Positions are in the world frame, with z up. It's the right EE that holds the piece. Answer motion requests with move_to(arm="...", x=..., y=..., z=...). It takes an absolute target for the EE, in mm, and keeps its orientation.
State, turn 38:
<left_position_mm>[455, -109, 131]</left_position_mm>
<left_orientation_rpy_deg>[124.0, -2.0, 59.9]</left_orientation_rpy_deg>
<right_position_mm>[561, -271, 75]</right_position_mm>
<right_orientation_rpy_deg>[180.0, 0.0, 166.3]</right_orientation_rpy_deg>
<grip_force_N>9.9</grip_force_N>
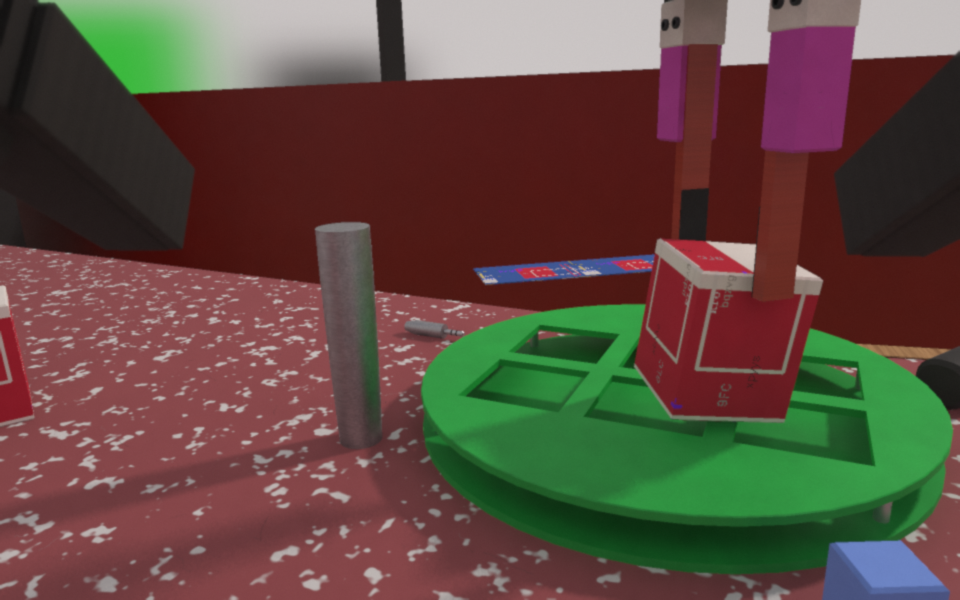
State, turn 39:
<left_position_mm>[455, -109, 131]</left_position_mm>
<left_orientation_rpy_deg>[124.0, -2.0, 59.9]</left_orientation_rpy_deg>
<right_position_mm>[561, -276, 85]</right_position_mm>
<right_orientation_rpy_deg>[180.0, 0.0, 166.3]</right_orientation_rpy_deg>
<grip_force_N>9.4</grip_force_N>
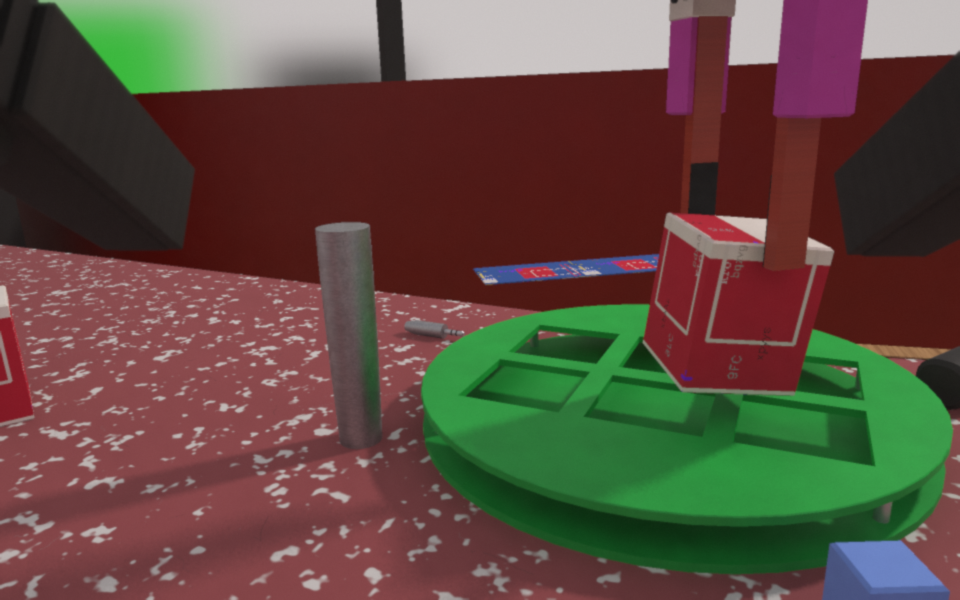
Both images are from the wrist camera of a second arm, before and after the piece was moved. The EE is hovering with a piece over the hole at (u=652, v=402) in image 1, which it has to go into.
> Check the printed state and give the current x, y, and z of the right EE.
[561, -276, 85]
